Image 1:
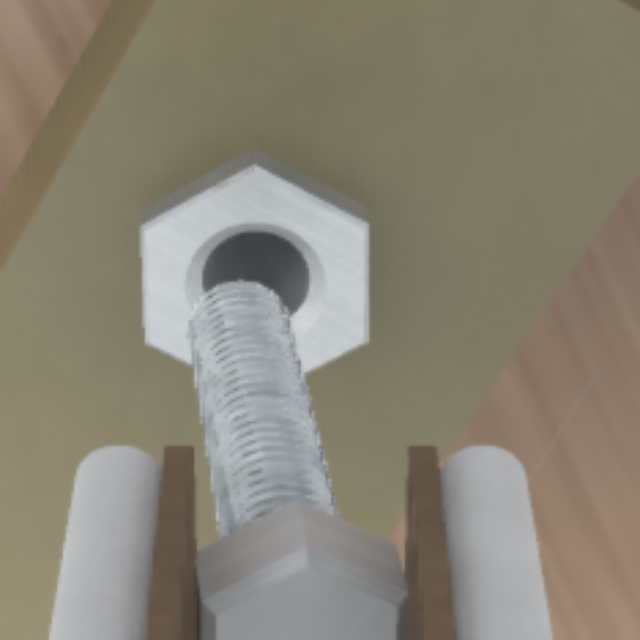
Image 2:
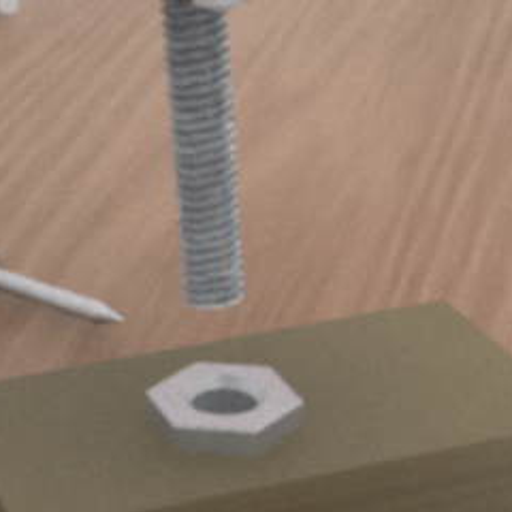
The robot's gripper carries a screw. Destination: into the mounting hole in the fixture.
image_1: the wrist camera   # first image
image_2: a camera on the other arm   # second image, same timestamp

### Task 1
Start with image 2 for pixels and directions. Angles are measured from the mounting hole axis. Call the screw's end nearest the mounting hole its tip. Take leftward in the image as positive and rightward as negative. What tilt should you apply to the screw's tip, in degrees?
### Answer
5°
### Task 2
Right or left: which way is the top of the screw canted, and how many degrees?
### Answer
Left, 5 degrees
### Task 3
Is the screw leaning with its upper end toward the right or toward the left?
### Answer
Its upper end is leaning toward the left.
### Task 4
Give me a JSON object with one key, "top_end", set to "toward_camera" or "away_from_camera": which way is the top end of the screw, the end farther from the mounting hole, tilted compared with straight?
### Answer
{"top_end": "away_from_camera"}
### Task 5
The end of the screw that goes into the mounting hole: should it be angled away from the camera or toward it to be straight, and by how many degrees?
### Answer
Away from the camera, 4°
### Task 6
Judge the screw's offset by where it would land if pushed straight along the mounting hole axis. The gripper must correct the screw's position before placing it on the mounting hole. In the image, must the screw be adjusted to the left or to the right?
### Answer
To the right
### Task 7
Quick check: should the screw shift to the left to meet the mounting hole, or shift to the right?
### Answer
It should shift to the right.
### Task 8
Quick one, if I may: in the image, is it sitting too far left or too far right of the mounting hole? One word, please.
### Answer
left
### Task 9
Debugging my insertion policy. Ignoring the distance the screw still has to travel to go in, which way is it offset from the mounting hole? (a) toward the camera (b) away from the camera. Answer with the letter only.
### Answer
a
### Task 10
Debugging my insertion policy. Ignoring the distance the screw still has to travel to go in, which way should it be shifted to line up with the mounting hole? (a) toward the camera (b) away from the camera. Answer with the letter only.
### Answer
b
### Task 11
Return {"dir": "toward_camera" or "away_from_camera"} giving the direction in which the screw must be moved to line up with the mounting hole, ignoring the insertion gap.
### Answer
{"dir": "away_from_camera"}
